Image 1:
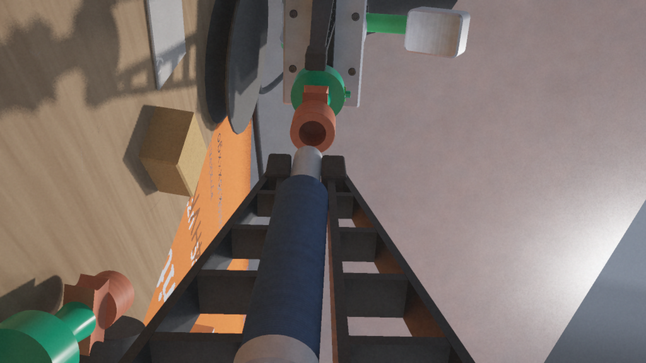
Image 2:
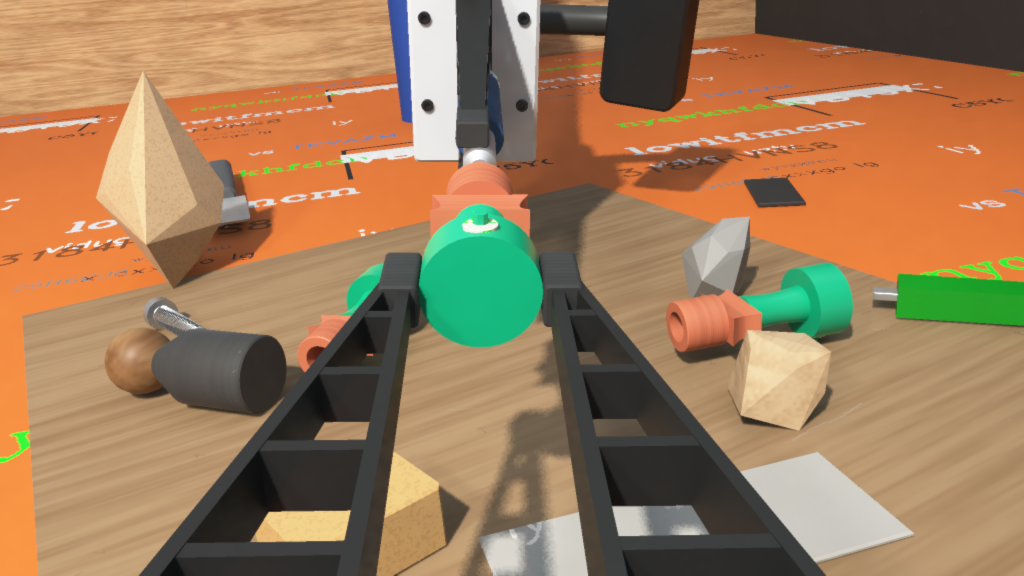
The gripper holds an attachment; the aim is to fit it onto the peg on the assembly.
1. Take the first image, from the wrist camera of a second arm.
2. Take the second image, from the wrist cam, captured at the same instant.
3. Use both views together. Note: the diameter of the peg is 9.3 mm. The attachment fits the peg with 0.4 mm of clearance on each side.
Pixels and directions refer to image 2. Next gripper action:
It's lined up and straight, so push it straight on.
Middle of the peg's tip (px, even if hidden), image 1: [308, 156]
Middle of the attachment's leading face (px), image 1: [312, 133]
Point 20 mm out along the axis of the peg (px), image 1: [311, 134]
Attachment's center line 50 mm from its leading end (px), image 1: [318, 93]
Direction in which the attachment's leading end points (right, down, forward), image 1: [-0.03, 0.45, -0.89]
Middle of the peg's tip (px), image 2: [479, 168]
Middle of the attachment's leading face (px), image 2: [479, 193]
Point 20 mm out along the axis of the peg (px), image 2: [479, 193]
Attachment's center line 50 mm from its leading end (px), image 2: [480, 280]
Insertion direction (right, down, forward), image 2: [-0.04, -0.44, 0.90]
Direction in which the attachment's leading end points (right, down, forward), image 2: [-0.04, -0.44, 0.90]
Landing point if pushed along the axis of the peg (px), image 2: [479, 168]
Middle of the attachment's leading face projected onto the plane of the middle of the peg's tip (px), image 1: [309, 156]
